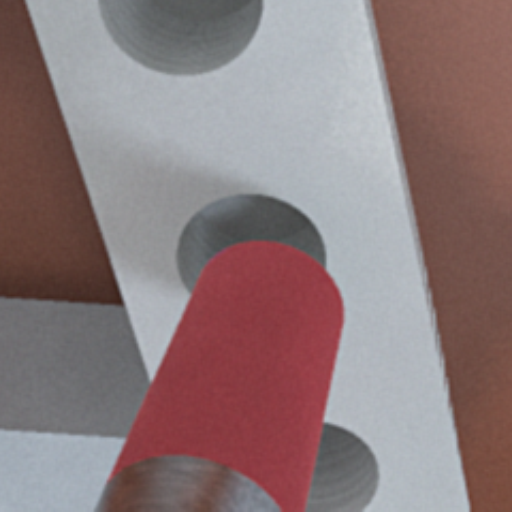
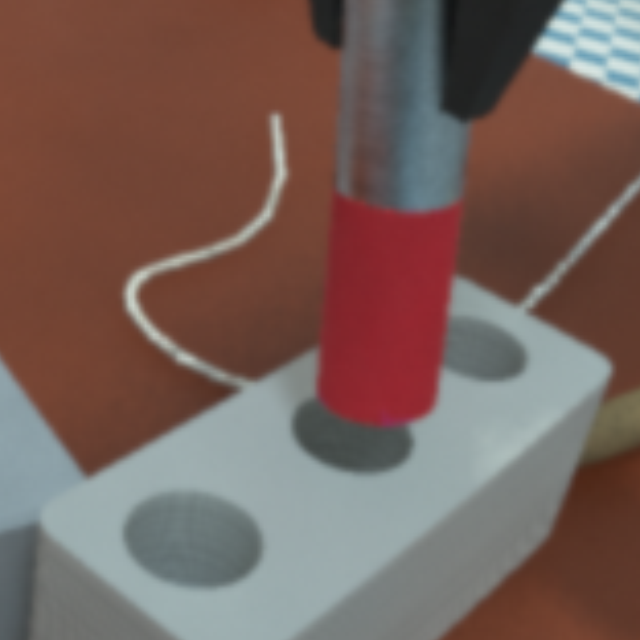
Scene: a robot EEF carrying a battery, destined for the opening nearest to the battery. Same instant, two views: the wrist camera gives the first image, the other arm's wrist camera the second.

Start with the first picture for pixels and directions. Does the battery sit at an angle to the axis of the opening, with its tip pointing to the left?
No
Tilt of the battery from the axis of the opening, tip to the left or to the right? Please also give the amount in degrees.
9.0 deg right
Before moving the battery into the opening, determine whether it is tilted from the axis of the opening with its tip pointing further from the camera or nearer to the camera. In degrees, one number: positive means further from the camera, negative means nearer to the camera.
-1.2
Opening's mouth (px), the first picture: [251, 259]
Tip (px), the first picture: [269, 304]
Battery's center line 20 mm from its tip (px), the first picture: [230, 426]
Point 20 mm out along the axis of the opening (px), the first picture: [240, 365]
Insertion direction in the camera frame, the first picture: [0.01, -0.33, 0.94]
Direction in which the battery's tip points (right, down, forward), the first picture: [0.17, -0.34, 0.93]
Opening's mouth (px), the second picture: [352, 432]
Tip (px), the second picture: [376, 395]
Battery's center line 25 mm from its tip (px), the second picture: [392, 242]
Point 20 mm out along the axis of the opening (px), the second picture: [379, 326]
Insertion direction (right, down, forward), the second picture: [-0.09, 0.85, 0.52]
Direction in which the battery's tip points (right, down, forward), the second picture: [0.00, 0.91, 0.41]
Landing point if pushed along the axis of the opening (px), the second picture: [363, 442]
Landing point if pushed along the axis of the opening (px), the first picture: [272, 260]
